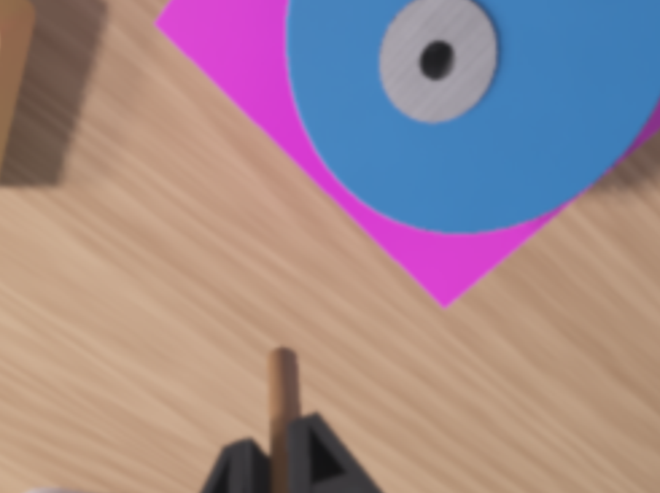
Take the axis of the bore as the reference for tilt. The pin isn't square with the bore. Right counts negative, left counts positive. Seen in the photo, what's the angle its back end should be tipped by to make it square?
7°
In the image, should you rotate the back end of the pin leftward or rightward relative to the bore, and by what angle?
Leftward, 7°
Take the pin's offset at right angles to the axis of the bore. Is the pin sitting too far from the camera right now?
Yes
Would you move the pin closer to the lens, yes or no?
Yes
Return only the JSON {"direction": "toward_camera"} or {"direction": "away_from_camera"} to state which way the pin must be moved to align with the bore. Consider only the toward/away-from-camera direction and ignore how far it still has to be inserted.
{"direction": "toward_camera"}
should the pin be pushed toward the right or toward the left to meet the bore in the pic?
toward the right
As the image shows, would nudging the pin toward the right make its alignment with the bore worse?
No
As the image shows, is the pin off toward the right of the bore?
No
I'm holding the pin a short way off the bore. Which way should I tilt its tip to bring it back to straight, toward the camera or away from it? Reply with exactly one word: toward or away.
away
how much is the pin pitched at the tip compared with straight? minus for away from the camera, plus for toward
+8°
